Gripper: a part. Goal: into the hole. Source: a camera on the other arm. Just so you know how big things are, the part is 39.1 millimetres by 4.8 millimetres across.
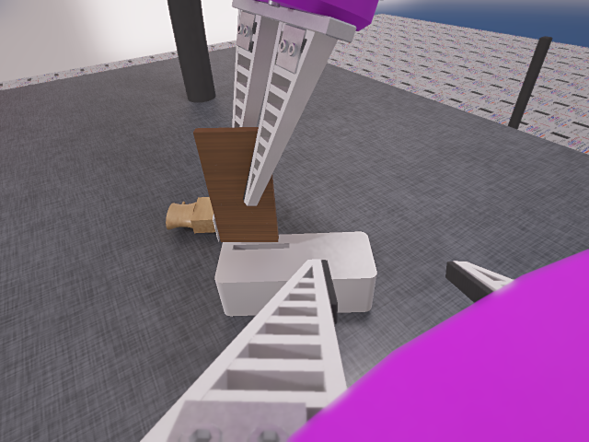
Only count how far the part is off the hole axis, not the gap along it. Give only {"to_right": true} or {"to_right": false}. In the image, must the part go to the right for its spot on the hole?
{"to_right": true}
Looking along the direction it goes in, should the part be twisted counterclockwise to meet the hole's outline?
Yes.
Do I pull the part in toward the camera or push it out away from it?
Pull it in toward the camera, 1.5 mm.
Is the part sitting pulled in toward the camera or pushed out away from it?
Pushed out away from the camera, 1.5 mm.
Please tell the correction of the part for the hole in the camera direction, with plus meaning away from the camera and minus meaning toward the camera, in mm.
-1.5 mm
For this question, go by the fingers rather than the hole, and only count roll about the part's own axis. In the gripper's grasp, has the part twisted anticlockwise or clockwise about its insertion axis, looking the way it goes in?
Clockwise
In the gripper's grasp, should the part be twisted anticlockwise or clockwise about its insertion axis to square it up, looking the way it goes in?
Anticlockwise
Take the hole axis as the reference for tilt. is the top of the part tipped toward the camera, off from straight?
yes
